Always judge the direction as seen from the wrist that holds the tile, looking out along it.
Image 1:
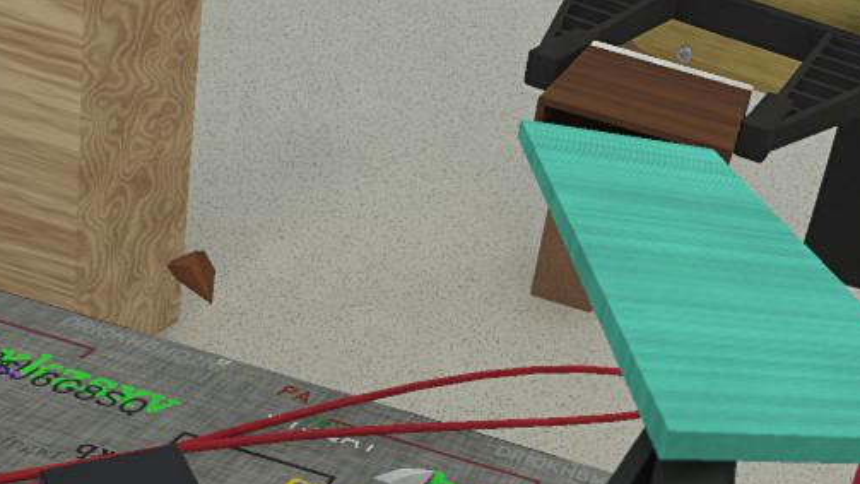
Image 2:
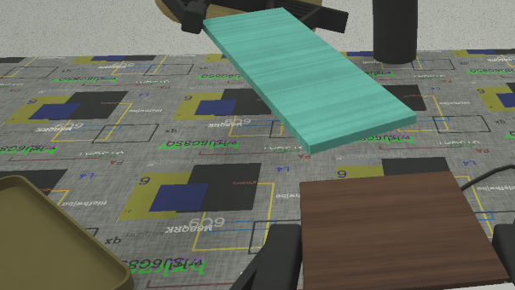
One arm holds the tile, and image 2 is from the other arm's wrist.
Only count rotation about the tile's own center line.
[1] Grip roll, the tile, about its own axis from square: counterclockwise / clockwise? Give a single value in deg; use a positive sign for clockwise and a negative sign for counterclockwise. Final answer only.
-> 15.6

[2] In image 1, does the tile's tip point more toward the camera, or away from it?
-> Away

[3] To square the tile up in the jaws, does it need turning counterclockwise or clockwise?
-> Counterclockwise
